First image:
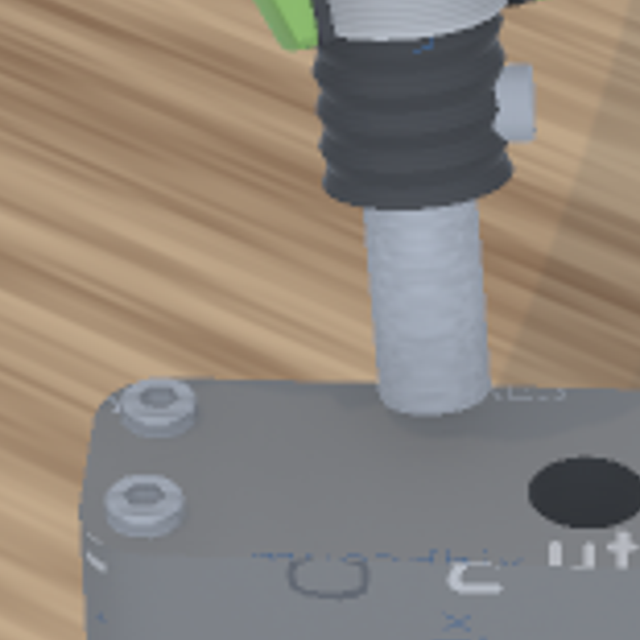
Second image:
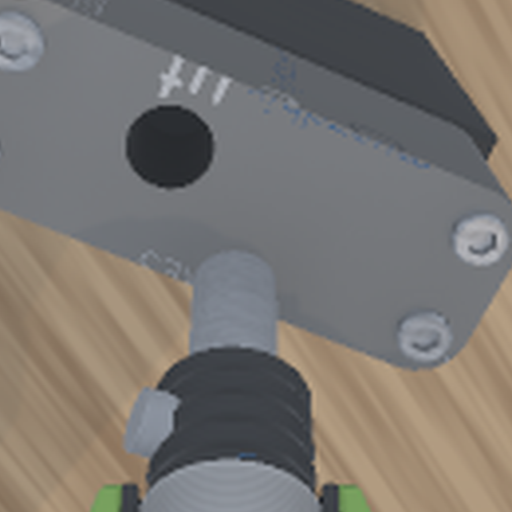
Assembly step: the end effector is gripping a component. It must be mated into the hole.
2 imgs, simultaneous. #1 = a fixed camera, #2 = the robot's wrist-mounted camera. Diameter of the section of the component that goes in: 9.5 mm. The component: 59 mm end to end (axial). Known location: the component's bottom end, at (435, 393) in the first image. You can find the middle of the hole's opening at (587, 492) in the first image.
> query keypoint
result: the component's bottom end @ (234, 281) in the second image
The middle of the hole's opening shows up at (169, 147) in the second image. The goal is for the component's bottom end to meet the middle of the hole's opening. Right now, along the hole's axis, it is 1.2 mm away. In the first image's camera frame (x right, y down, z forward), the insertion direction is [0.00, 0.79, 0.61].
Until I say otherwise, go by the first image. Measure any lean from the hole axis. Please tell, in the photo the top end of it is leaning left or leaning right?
left
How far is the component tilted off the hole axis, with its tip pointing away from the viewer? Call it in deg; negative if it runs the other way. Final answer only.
-13
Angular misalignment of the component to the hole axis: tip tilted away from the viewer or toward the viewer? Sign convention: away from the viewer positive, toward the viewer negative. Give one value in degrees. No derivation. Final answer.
-13
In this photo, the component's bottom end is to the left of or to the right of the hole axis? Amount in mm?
12.8 mm left
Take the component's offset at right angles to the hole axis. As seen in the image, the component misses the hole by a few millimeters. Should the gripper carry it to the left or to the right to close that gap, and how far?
To the right, 12.8 mm
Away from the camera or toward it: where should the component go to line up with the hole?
Toward it
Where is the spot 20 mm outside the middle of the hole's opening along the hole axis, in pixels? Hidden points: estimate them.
(593, 293)
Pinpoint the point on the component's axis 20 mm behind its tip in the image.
(417, 171)
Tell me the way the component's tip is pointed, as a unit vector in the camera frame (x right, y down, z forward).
[0.08, 0.91, 0.41]
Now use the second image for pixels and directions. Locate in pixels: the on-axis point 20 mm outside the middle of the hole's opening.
(159, 215)
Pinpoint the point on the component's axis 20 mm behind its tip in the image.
(232, 407)
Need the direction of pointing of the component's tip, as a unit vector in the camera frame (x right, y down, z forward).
[0.01, -0.58, 0.82]
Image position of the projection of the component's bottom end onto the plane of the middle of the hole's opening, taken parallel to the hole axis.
(234, 277)
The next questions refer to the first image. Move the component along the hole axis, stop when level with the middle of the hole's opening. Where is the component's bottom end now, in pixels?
(435, 405)
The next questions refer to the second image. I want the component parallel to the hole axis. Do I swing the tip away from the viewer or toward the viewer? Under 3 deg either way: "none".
Away
